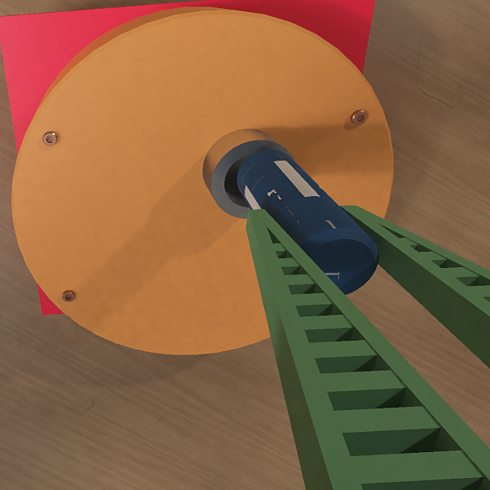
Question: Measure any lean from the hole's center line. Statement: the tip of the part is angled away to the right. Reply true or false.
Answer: true
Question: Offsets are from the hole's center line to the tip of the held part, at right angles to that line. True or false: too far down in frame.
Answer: False
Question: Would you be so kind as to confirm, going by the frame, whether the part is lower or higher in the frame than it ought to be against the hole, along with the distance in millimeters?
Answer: Higher, 4.4 mm
